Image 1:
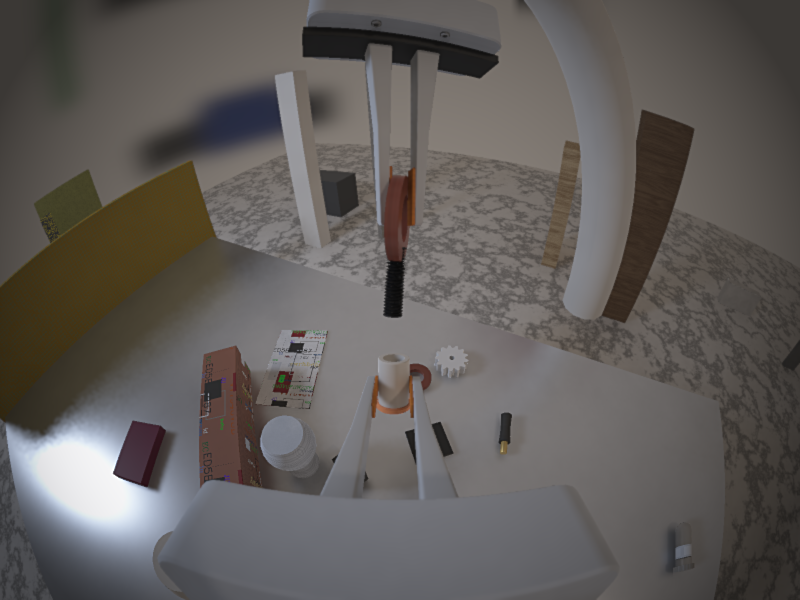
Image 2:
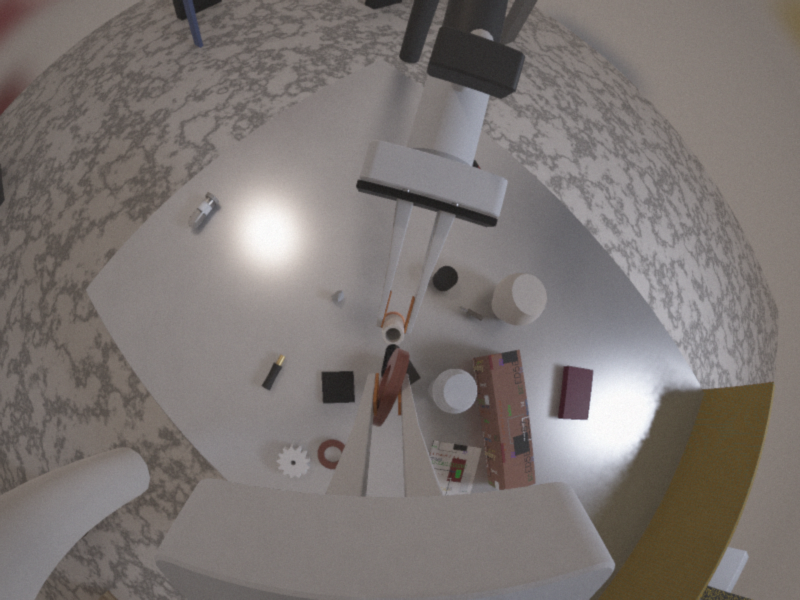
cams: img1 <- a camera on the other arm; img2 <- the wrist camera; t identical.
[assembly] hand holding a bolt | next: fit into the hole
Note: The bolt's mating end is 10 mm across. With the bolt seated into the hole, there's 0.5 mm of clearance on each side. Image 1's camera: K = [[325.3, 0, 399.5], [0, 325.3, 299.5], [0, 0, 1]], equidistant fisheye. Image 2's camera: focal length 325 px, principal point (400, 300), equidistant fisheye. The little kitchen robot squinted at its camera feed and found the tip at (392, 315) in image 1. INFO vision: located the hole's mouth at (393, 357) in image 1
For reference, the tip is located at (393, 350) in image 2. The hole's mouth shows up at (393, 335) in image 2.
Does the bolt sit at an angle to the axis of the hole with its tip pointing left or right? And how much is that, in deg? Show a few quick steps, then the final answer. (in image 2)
Tip at (393, 350)
50 mm back along its center line: (387, 389)
If it were straight, that would be at (392, 389)
The difference has a component of 5.6 px left
At about 1.97 px/mm, that's 5.6 / 1.97 = 2.8 mm
Its rear end leans asin(2.8 / 50) = 3° that way, so its tip points right
Answer: Right, 3 degrees
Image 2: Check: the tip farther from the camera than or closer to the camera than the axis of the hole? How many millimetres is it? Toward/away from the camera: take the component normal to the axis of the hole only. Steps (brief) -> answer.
Image 2: tip at (393, 350), hole at (393, 335)
Image 1: tip at (392, 315), hole at (393, 357)
Let g be the gap along the axis, d the offset away from image 2's camera, and s the offset to the right in image 2
s ≈ 0.2 mm
In image 2 it looks 9.9 mm out along the axis: 0.36 g + 0.93 d = 9.9
In image 1 it looks 20.8 mm out along the axis: 0.94 g + 0.34 d - 0.08 s = 20.8
Solving: g = 21.3 mm, d = 2.4 mm
Answer: Farther, 2.4 mm
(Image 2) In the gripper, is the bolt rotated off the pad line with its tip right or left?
Right
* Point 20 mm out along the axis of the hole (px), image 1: (394, 319)
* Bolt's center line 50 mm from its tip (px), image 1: (399, 214)
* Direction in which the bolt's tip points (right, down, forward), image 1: [-0.07, 0.98, 0.17]
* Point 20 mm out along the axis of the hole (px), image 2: (392, 346)
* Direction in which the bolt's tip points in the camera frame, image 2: [0.04, -0.25, 0.97]
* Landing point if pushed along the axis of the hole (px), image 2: (393, 338)
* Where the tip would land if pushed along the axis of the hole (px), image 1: (392, 356)
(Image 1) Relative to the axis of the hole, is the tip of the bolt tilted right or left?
Left
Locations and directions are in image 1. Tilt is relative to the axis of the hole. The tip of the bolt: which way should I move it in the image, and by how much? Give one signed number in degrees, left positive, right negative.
-3°
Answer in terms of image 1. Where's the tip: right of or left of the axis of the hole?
Left
